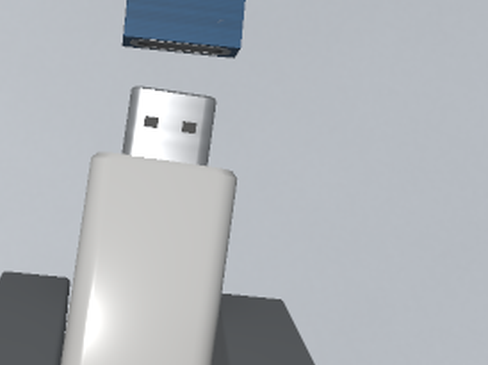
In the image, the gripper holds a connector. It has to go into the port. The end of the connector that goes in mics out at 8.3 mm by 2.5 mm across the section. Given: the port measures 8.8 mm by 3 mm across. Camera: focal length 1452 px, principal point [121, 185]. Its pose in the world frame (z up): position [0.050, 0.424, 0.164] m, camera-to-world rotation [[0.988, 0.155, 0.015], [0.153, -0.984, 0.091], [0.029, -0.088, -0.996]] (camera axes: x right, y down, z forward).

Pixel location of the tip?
[174, 92]
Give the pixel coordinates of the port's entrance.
[180, 47]
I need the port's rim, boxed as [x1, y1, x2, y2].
[137, 41, 223, 53]
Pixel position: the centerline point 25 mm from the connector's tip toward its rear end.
[137, 351]
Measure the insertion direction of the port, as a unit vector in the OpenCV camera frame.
[0.10, -0.99, 0.09]
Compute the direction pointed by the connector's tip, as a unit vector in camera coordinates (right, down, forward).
[0.14, -0.99, 0.09]
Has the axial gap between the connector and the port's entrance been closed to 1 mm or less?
No
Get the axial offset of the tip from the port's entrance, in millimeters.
5 mm
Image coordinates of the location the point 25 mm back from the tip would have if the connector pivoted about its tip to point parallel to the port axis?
[148, 352]
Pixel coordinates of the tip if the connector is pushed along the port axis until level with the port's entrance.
[179, 39]
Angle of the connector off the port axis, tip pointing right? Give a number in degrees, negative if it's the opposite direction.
2
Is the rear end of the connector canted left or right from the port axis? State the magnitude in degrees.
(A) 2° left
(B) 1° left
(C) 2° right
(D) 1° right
A
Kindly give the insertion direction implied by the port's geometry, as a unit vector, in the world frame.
[-0.05, 1.00, 0.00]
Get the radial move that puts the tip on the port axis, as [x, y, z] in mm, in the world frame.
[0.4, 0.0, -4.1]
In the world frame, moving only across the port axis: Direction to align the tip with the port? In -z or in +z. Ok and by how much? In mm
-z, 4 mm
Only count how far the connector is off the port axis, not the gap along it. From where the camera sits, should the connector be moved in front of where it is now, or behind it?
behind
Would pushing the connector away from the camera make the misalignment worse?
No
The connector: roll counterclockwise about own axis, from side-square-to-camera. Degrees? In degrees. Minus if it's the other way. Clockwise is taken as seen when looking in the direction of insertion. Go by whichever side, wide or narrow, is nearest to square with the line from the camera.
-2
